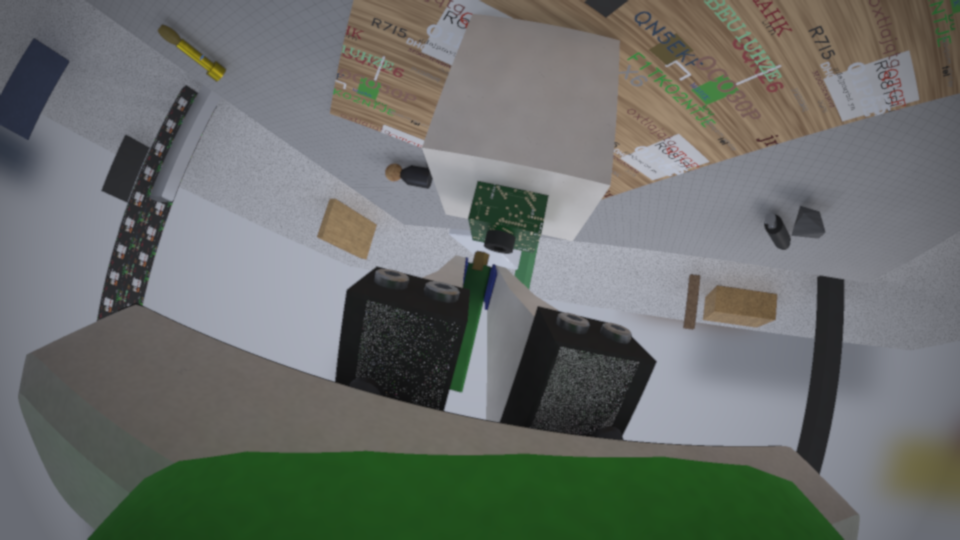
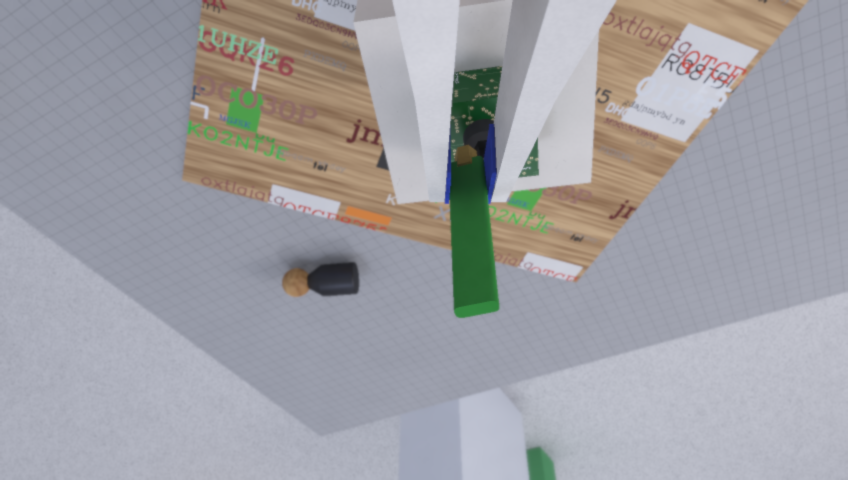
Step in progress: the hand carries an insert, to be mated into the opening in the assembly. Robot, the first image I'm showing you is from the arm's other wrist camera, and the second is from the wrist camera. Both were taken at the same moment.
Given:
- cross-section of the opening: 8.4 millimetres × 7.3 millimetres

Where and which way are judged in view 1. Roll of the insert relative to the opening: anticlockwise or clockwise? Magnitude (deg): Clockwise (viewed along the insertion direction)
Anticlockwise, 9 deg
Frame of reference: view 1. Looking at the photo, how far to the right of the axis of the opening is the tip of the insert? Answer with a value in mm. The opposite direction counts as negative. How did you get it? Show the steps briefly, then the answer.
Tip at (482, 253), opening at (498, 248)
Gap along the axis ≈ 4.2 mm
Pushed straight in, it lands at (484, 244)
Its miss has a component of 14.3 px to the left
Scale that way ≈ 2.12 px/mm
Offset = 14.3 / 2.12 = 6.7 mm
=> -6.7
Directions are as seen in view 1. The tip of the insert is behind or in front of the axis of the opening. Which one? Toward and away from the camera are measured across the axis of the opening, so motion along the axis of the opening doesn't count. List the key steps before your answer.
View 1: tip at (482, 253), opening at (498, 248)
View 2: tip at (465, 153), opening at (485, 149)
Let g be the gap along the axis, d the offset away from view 1's camera, and s the offset to the right in view 1
s ≈ -6.7 mm
In view 1 it looks 3.5 mm out along the axis: 0.97 g + 0.26 d + 0.01 s = 3.5
In view 2 it looks 0.5 mm out along the axis: 0.6 g + 0.8 d + 0.06 s = 0.5
Solving: g = 4.2 mm, d = -2.0 mm
=> In front
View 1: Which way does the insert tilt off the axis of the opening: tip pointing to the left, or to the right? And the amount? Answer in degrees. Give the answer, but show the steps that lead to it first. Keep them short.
Tip at (482, 253)
50 mm back along its center line: (457, 358)
If it were straight, that would be at (457, 358)
The difference has a component of 0.0 px to the right
At about 2.23 px/mm, that's 0.0 / 2.23 = 0.0 mm
Its back end leans asin(0.0 / 50) = 0° that way
=> 0 deg
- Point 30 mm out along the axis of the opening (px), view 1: (483, 310)
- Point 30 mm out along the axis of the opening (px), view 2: (492, 210)
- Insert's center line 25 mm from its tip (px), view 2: (469, 204)
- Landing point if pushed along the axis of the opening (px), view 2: (464, 145)
